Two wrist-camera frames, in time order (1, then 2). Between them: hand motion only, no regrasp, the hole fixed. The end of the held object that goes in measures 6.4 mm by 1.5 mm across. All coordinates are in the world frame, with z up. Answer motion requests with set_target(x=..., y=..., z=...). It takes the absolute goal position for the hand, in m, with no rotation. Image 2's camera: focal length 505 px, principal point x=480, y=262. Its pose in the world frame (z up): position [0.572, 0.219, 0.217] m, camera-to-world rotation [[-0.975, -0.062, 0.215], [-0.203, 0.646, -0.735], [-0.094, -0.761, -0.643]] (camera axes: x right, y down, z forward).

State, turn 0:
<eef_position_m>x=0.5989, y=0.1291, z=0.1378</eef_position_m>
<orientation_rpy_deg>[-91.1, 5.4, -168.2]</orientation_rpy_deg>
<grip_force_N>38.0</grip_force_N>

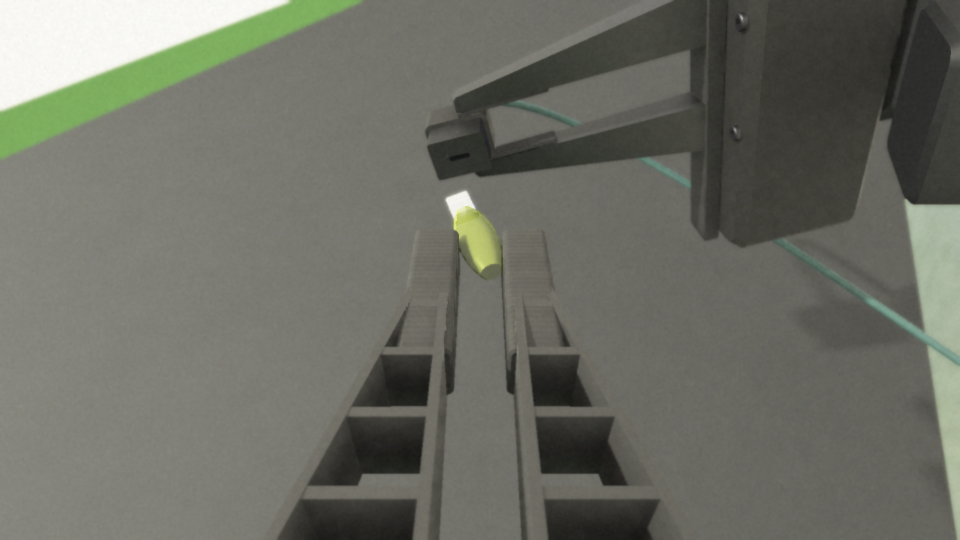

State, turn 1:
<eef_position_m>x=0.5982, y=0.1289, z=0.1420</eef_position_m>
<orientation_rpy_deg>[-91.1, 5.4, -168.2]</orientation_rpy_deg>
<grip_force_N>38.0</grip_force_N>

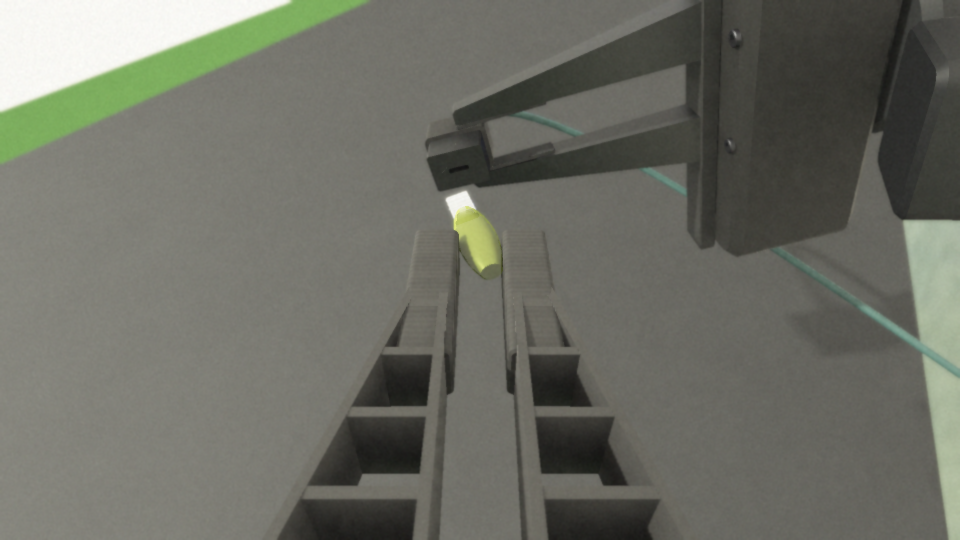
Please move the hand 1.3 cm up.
set_target(x=0.5982, y=0.1289, z=0.1550)
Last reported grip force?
38.0 N
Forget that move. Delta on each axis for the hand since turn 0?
x=-0.0007, y=-0.0002, z=0.0042
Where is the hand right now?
x=0.5982, y=0.1289, z=0.1420
